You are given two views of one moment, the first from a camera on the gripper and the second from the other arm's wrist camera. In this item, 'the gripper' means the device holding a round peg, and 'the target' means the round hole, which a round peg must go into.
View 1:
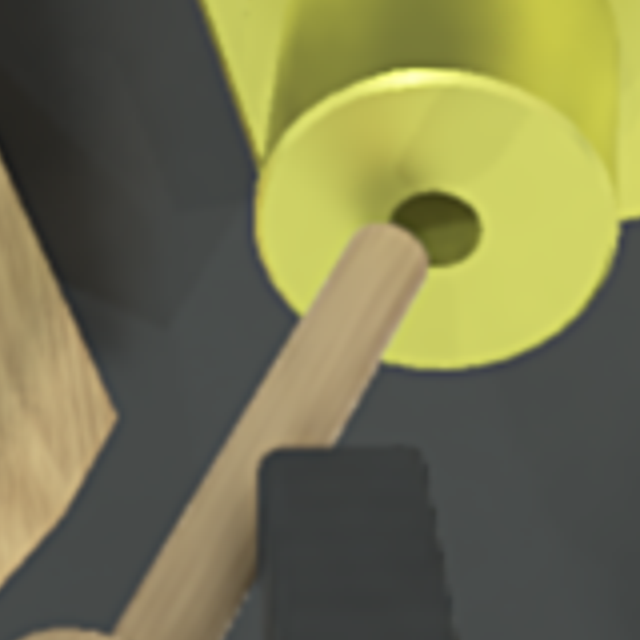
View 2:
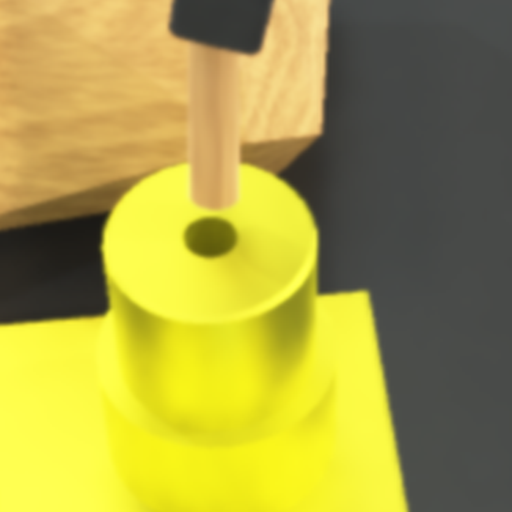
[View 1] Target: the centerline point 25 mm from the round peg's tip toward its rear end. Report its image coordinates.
x=207, y=568

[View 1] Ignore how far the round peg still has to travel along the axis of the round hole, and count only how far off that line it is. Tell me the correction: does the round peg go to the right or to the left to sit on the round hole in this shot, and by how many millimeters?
To the right, 2.3 millimeters

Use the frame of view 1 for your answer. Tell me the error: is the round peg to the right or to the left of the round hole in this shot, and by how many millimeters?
To the left, 2.3 millimeters

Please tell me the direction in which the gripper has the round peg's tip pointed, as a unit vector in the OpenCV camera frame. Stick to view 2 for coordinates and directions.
[-0.04, 0.80, 0.60]

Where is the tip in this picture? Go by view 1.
x=387, y=259

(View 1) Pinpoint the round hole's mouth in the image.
x=435, y=230

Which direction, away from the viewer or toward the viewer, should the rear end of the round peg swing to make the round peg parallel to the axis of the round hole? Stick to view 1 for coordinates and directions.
toward

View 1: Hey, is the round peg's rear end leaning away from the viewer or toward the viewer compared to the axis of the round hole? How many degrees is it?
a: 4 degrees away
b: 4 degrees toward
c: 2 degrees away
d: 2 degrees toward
c

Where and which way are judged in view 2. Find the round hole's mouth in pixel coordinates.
x=210, y=237

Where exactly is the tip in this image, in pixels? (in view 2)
x=214, y=197

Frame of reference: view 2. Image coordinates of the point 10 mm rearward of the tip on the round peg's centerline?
x=214, y=98

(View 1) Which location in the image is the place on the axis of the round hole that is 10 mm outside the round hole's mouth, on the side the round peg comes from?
x=426, y=349

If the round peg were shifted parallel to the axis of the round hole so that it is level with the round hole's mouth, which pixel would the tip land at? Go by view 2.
x=215, y=217

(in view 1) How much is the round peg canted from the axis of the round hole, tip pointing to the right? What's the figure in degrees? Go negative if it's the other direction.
16

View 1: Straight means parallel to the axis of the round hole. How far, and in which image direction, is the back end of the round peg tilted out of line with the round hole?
16° to the left

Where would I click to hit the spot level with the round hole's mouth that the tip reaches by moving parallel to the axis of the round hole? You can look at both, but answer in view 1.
x=390, y=227

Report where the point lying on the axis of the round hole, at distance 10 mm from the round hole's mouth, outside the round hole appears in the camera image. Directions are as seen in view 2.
x=205, y=160

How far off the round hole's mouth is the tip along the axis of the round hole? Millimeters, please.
2.8 mm

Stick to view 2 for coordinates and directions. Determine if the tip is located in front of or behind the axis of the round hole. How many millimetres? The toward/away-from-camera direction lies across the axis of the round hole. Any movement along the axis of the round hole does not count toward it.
behind, 2.2 mm

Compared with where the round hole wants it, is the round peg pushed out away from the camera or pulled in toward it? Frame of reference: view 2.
Pushed out
